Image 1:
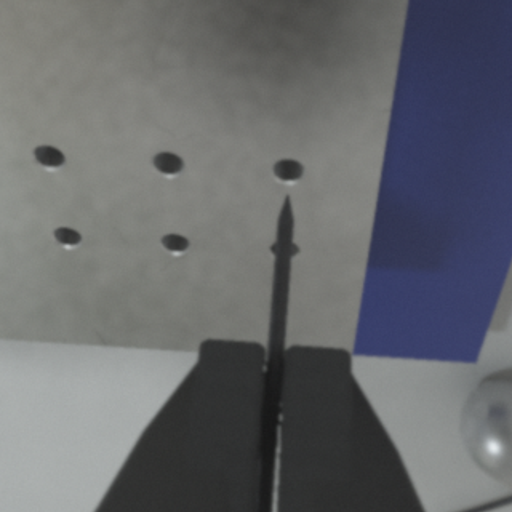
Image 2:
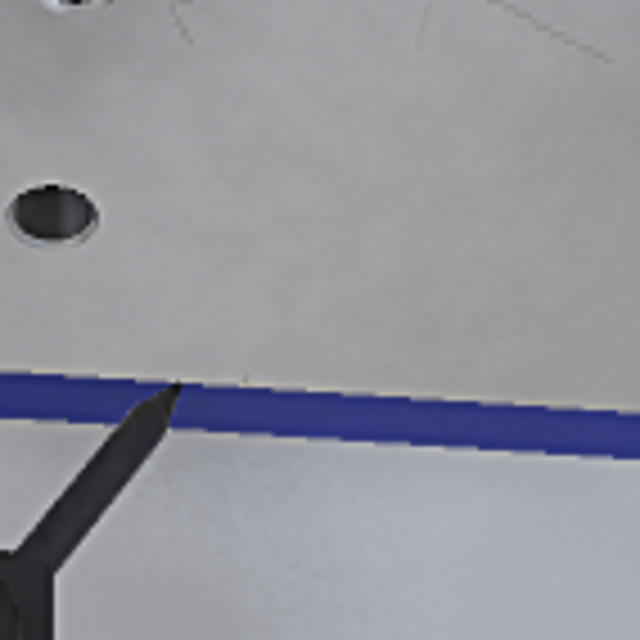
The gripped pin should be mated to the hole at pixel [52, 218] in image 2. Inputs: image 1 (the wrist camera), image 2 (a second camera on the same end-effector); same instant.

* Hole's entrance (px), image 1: (288, 172)
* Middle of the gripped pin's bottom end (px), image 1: (287, 194)
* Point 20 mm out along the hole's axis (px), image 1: (280, 311)
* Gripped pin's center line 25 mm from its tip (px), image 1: (268, 453)
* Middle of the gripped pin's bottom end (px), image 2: (179, 384)
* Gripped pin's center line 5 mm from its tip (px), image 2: (119, 458)
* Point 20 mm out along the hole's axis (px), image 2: (48, 595)
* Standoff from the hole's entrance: 9.2 mm
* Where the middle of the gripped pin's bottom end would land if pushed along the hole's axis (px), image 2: (170, 228)
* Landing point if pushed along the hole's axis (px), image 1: (291, 138)
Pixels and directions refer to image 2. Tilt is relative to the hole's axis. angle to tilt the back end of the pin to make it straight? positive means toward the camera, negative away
-5°
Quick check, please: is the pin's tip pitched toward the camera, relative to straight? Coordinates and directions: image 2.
No
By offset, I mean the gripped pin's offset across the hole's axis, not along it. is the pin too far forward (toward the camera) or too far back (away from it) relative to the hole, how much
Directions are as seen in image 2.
too far back, 0.7 mm
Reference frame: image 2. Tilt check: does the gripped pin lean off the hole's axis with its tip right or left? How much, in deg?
Right, 33°
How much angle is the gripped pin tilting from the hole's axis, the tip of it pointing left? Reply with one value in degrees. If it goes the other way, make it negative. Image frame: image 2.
-33
